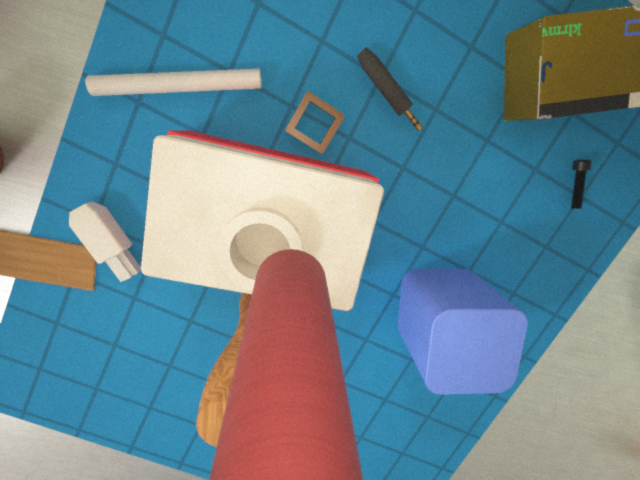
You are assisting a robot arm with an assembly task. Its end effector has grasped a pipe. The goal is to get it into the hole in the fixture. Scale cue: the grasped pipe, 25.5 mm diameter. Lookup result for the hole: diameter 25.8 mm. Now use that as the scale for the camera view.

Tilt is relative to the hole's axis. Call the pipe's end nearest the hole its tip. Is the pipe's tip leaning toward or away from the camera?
It's leaning toward the camera.
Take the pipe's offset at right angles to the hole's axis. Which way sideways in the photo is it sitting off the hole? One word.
right
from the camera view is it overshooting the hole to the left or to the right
to the right
